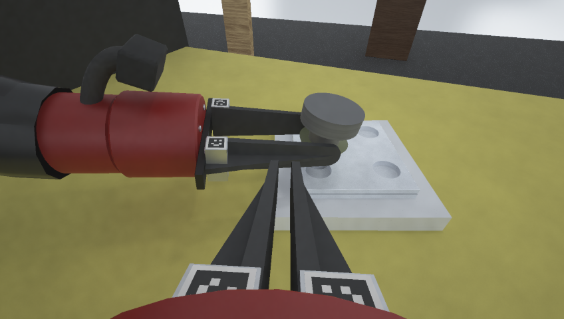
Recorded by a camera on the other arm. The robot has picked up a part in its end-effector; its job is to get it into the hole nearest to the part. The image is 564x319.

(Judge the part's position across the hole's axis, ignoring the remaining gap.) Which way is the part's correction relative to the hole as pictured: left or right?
Right
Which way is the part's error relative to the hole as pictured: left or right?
Left
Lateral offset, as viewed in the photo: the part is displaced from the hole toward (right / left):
Left
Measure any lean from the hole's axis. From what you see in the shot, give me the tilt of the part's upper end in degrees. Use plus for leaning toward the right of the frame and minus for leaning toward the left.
9°
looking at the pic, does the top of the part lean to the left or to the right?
right
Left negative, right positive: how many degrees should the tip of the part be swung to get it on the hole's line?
9°
